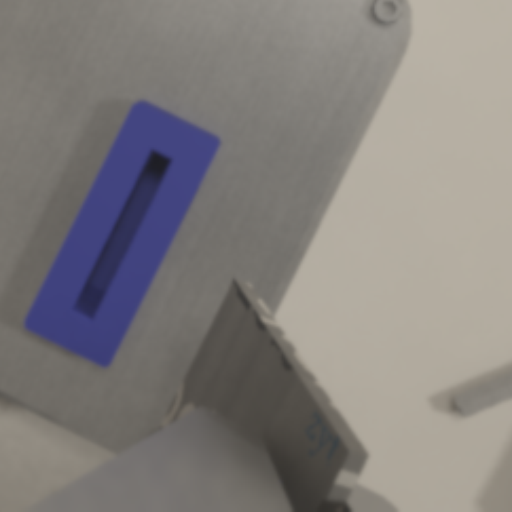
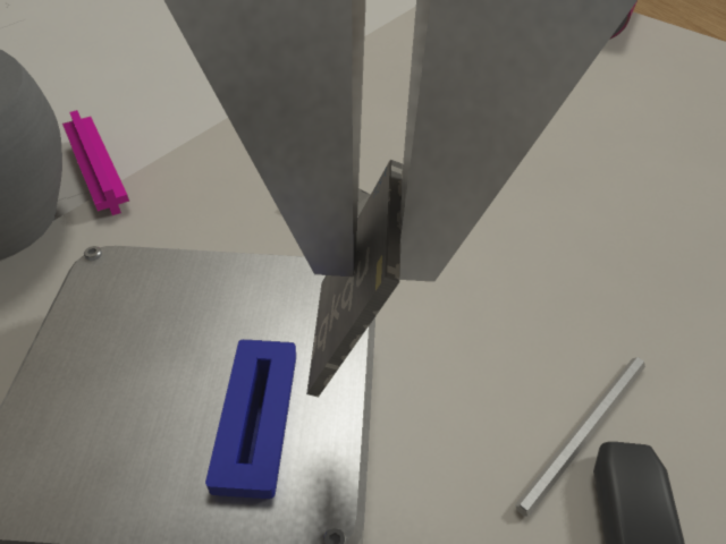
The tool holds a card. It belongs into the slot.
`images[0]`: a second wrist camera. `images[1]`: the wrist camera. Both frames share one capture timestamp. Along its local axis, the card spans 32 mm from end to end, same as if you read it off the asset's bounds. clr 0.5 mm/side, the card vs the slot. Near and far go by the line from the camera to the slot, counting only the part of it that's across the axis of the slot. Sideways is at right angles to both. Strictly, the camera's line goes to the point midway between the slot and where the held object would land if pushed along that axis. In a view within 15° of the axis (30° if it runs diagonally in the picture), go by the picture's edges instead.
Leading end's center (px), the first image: [192, 380]
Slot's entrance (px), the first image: [121, 234]
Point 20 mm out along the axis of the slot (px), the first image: [94, 273]
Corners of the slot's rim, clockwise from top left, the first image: [151, 149], [171, 159], [91, 320], [71, 310]
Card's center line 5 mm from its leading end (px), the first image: [203, 404]
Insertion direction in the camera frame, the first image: [0.00, 0.01, 1.00]
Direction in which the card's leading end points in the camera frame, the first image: [-0.32, -0.15, 0.94]
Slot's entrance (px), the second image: [254, 407]
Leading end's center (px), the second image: [319, 336]
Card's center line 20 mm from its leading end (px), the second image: [362, 266]
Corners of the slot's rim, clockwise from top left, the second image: [257, 358], [270, 359], [251, 463], [235, 462]
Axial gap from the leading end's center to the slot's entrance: 0.0304 m
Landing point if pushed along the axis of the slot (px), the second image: [323, 421]
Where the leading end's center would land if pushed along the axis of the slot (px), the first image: [211, 296]

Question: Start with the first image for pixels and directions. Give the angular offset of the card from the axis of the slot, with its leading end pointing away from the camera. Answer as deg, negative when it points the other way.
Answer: -1

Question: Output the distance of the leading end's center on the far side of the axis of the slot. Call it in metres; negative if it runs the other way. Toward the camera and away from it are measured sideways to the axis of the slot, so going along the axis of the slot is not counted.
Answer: 0.0029

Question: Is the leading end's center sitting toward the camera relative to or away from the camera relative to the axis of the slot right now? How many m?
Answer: Away, 0.0029 m

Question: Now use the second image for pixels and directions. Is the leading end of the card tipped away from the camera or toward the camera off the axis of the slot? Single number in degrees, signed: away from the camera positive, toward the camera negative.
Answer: 5

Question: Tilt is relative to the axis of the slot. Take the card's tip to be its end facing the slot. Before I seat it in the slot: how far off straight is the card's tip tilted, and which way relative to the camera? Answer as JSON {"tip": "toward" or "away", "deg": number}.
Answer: {"tip": "away", "deg": 5}
